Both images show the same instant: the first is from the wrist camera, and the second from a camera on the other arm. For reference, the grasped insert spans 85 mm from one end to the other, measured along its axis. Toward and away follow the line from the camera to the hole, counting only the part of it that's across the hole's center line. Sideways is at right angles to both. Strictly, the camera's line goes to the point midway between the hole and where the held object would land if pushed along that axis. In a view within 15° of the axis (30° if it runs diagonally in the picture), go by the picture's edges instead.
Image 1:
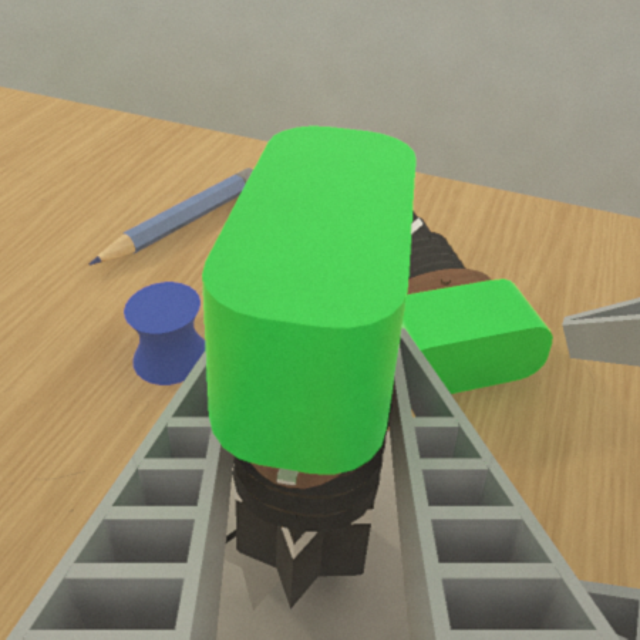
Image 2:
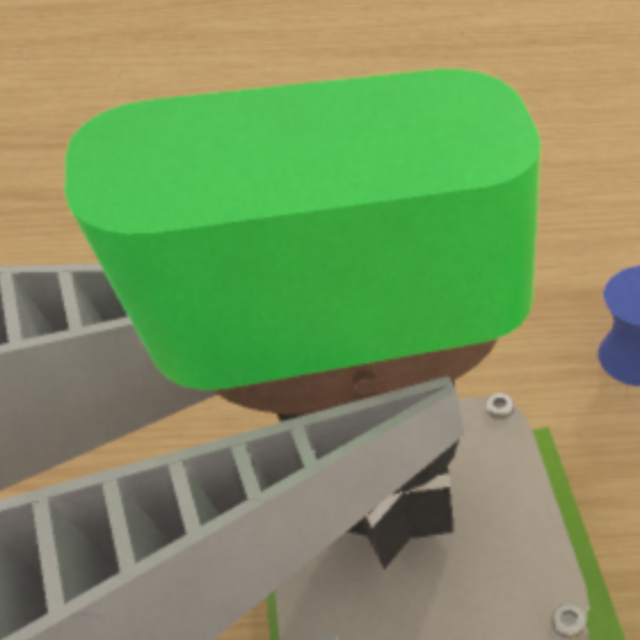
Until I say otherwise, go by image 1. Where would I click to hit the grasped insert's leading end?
x=302, y=545

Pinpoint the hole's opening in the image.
x=270, y=542

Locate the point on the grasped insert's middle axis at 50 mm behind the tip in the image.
x=314, y=375

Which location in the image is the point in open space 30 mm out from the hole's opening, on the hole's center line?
x=264, y=458

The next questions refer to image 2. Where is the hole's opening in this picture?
x=393, y=492

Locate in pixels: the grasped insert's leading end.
x=393, y=513

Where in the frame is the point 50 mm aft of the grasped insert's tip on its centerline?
x=356, y=348

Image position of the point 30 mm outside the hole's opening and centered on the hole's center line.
x=364, y=402

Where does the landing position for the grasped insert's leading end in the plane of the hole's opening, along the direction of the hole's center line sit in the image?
x=395, y=520

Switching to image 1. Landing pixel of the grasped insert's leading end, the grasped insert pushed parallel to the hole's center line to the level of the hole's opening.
x=302, y=552

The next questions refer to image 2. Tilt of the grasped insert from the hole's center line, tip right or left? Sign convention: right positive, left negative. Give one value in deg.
-3

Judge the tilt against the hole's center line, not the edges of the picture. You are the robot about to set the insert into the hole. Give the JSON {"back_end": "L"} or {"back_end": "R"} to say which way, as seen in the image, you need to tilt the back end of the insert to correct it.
{"back_end": "L"}

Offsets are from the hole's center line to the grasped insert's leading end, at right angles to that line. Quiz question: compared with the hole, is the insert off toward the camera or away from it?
Toward it

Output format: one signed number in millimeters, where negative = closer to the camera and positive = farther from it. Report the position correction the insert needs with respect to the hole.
7.4

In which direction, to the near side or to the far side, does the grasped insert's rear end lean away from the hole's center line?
Near side

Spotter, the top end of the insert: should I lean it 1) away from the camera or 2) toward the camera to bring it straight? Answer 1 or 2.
1
